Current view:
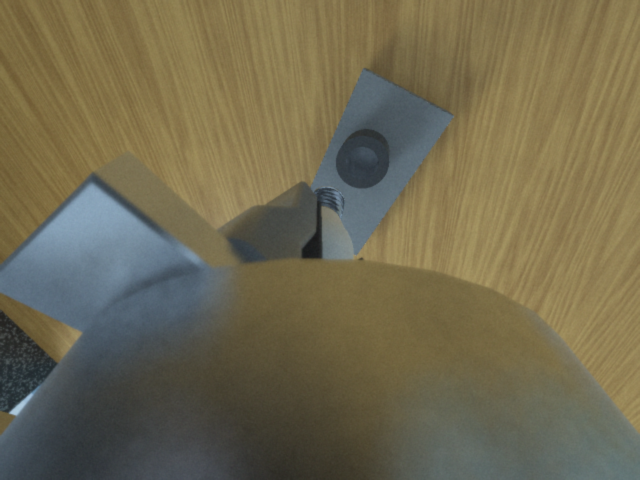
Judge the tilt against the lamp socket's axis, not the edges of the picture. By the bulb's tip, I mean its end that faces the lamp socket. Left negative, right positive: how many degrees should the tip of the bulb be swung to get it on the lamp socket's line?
6°

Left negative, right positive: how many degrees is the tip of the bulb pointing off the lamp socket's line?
-6°

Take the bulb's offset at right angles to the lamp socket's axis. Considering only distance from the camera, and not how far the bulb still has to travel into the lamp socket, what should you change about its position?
Move it closer to the camera

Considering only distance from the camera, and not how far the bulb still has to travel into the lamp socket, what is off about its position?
It is too far from the camera

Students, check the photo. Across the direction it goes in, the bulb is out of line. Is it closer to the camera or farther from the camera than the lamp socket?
Farther

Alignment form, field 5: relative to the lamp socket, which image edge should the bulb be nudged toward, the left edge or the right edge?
Right edge

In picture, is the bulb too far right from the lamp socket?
No

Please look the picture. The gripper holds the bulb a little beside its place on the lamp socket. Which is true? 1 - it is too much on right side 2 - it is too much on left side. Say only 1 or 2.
2

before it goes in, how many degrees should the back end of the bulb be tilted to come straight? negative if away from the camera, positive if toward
+10°

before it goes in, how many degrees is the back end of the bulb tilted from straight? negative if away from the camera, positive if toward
-10°

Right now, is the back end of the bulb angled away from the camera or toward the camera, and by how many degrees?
Away from the camera, 10 degrees
